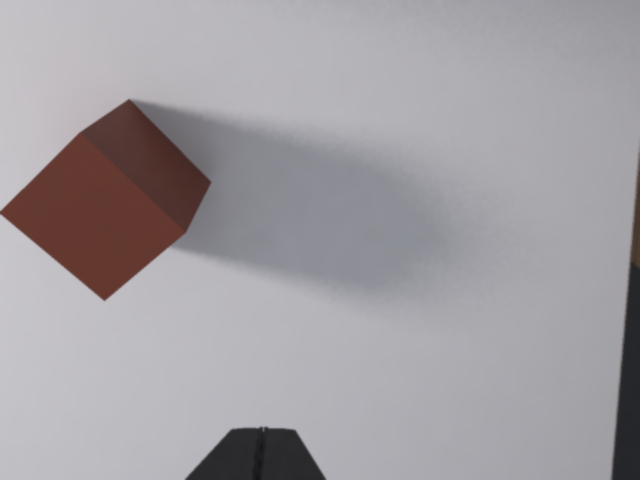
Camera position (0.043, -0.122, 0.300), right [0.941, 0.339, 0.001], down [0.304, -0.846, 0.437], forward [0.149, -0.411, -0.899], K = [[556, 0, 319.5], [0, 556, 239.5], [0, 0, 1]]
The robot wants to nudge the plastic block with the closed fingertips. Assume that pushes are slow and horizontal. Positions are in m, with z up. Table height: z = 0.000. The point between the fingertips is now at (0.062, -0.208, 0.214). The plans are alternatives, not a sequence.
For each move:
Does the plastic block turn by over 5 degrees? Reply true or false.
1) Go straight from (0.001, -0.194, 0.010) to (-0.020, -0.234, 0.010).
true
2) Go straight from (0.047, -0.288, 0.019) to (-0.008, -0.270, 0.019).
true
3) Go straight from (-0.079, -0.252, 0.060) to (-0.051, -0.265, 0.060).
true
